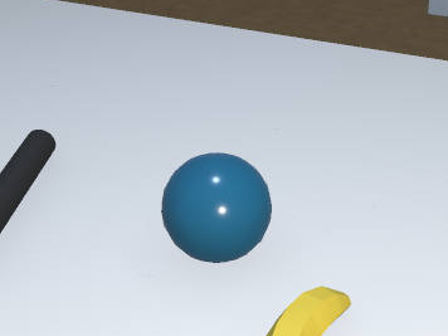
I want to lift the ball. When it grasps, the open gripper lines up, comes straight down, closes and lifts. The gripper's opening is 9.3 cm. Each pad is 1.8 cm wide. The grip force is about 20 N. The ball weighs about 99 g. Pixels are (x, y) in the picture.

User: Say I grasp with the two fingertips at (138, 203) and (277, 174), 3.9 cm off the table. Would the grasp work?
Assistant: Yes.
